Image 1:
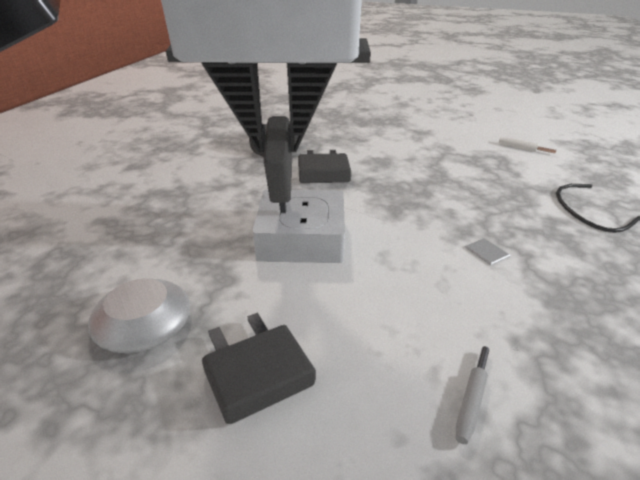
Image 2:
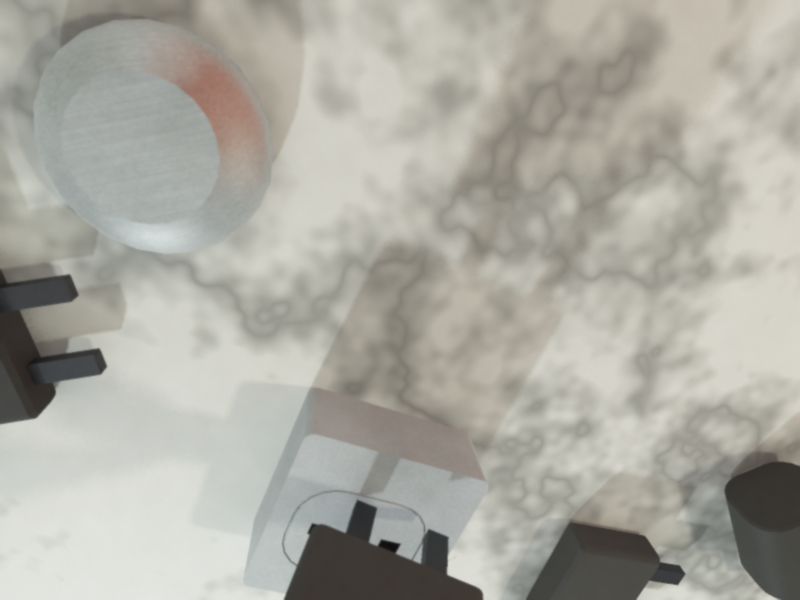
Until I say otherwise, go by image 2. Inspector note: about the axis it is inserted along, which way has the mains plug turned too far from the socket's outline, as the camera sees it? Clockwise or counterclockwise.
counterclockwise
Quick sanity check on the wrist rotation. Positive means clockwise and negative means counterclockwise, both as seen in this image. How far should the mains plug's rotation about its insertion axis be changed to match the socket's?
2.3°
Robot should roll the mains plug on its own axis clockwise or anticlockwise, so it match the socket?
clockwise
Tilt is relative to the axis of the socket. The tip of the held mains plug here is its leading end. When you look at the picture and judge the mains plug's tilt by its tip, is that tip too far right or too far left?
The tip is too far right.
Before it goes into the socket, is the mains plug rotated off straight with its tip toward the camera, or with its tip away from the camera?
It's rotated with its tip away from the camera.
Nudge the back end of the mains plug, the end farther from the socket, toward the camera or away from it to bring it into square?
Away from it
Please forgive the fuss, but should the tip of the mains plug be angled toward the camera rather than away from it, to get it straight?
Yes
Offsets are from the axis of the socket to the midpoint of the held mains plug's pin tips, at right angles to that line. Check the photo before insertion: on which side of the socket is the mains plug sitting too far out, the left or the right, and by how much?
The right, 13.8 mm
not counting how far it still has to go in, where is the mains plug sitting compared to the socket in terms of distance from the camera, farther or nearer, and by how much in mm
nearer, 9.5 mm
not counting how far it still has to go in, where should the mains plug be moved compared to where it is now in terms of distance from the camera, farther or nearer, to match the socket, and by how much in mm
farther, 9.5 mm
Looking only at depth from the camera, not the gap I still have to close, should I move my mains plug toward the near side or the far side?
Toward the far side.
